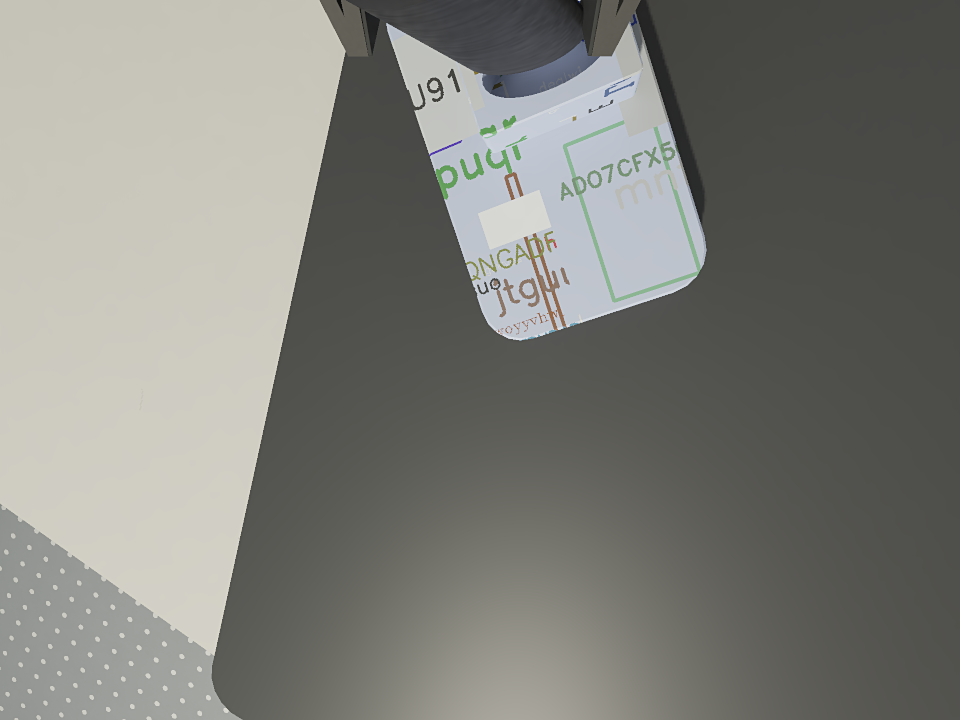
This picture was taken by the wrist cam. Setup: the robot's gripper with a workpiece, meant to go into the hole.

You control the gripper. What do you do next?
Tilt the workpiece's top 18.7° to the right and 2.5° further from the camera, pivoting on its lower end. Roll it 18.7° anticlockwise, as seen from its top. Move the workpiece 4.6 mm to the right and 0.5 mm further from the camera. Then slide it straight in.
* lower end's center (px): x=519, y=38
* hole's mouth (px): x=545, y=57
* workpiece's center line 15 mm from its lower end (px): x=486, y=11
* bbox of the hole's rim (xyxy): [482, 15, 611, 97]
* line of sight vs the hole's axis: 23.1°
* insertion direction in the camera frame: [0.18, -0.12, 0.98]
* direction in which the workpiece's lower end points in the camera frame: [0.47, -0.21, 0.86]
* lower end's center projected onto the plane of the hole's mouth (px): x=525, y=65
